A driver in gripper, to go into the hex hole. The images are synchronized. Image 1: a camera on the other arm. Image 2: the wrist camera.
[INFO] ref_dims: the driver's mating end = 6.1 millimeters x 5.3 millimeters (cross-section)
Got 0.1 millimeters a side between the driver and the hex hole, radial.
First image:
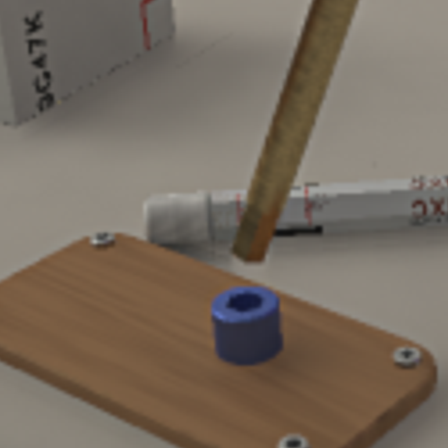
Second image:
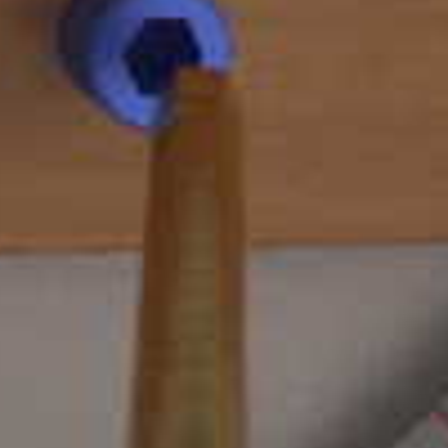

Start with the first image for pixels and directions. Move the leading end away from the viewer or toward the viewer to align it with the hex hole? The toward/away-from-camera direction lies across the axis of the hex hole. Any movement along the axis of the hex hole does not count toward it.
Toward
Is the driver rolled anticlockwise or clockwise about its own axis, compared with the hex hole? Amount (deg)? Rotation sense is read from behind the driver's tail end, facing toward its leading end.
Anticlockwise, 4°
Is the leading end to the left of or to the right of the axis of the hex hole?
Right
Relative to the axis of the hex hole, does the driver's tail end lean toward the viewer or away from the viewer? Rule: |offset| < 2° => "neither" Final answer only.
Toward
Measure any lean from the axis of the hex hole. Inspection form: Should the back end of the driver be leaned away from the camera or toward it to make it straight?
The back end should be leaned 9° away from the camera.
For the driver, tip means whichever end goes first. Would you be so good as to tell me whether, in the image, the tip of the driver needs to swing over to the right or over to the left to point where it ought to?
It needs to swing 20° over to the right.
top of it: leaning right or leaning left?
right
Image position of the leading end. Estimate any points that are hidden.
x=247, y=253
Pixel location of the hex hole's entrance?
x=245, y=302
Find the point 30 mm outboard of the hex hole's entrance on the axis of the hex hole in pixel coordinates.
x=228, y=126
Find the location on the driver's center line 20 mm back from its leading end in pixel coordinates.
x=284, y=148
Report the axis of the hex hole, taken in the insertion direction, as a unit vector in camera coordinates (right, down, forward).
[0.03, 0.88, 0.47]
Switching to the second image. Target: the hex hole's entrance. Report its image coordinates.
x=163, y=57
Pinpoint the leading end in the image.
x=199, y=103
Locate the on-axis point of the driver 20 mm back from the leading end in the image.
x=195, y=218
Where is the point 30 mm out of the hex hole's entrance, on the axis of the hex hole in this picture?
x=328, y=162
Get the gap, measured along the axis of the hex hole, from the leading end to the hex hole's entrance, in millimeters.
8.0 mm
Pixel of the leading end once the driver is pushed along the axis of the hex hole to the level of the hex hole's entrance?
x=160, y=77
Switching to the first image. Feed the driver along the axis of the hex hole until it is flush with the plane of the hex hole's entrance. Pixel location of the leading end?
x=251, y=298
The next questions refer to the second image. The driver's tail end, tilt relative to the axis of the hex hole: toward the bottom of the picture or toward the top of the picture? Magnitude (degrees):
Down, 6°
